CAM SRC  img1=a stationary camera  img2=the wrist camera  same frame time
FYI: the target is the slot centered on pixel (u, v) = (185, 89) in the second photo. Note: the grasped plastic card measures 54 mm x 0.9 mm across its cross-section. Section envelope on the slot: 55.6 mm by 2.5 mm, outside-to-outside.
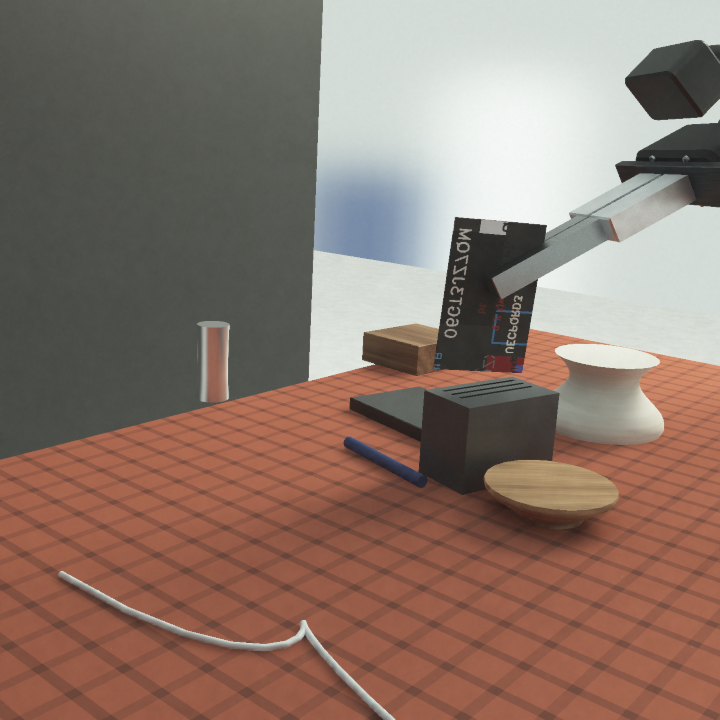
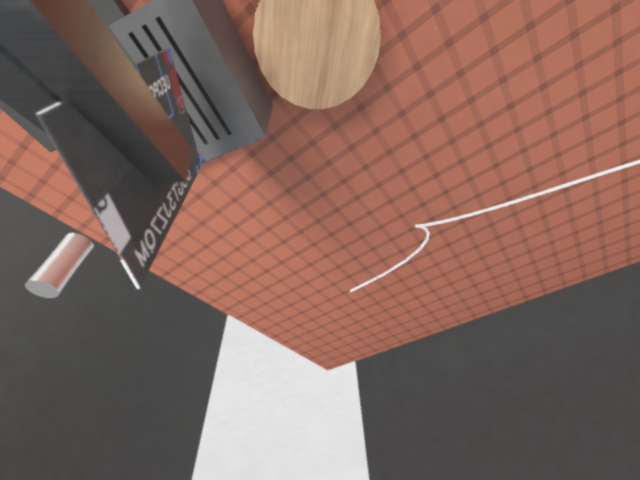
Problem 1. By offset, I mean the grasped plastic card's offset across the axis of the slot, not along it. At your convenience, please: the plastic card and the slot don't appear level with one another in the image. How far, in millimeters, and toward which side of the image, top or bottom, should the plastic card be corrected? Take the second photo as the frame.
Toward the top, 8 mm

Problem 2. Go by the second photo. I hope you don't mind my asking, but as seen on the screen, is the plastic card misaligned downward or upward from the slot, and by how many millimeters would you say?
Downward, 8 mm

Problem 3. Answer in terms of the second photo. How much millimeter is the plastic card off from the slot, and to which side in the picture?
2 mm to the right

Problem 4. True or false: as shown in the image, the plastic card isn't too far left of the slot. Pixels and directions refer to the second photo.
True

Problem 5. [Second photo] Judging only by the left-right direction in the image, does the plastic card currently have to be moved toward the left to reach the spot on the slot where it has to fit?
Yes

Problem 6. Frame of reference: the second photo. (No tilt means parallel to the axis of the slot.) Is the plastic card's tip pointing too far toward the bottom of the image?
Yes

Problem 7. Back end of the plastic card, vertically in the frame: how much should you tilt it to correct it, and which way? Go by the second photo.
3°, down

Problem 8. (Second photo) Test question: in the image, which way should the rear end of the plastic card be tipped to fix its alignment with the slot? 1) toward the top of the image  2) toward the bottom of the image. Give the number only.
2

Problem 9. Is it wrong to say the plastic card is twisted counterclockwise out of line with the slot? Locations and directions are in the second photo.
Yes

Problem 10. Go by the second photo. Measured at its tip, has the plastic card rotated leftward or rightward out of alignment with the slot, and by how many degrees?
Leftward, 2°

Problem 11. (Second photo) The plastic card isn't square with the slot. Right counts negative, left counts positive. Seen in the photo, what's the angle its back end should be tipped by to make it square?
2°
